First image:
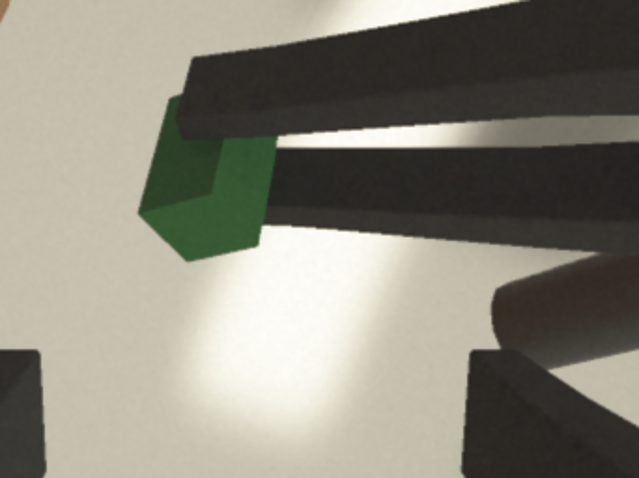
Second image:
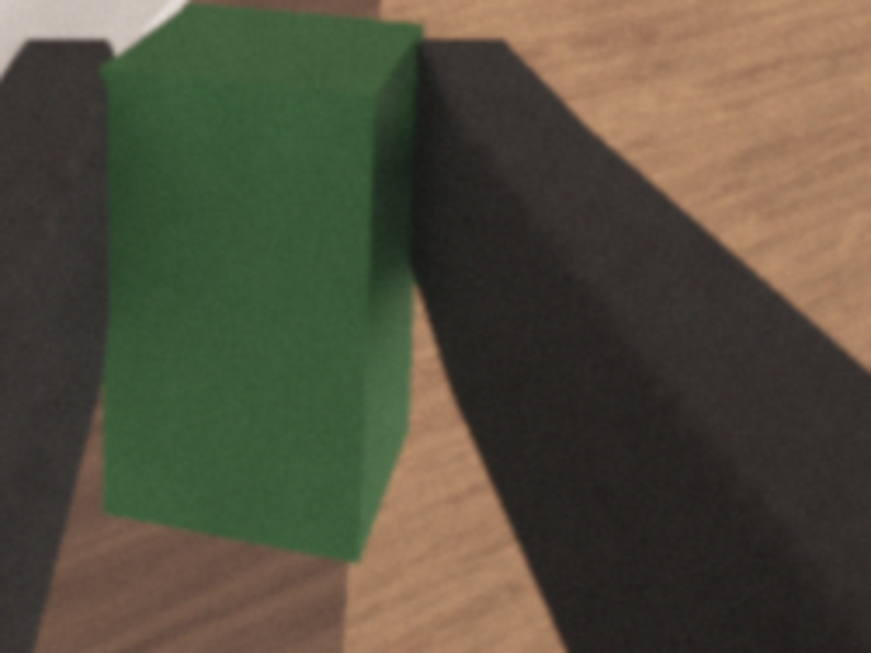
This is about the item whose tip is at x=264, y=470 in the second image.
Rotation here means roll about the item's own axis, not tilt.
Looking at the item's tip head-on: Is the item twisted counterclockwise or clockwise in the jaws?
counterclockwise
